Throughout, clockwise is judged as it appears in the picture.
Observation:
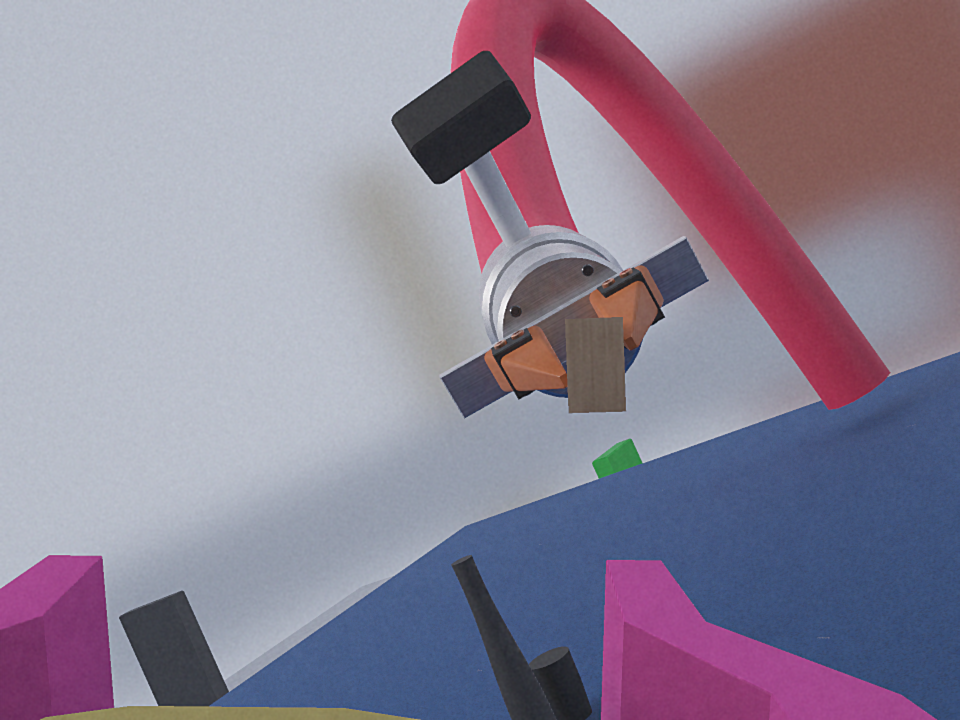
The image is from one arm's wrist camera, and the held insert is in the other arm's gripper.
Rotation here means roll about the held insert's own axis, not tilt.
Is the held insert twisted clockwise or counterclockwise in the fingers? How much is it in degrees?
Clockwise, 27°
